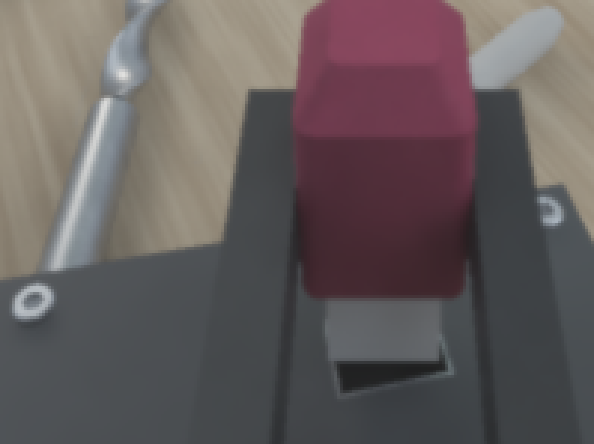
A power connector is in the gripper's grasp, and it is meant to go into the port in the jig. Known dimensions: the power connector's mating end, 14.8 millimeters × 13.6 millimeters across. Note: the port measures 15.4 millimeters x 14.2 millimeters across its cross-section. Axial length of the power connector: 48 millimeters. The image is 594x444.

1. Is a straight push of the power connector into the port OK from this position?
No. Roll the power connector 13° counterclockwise, as seen from its back end. Then push it straight in.
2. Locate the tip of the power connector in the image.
(383, 305)
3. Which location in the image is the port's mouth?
(382, 328)
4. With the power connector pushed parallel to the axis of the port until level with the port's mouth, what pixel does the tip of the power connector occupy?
(382, 328)
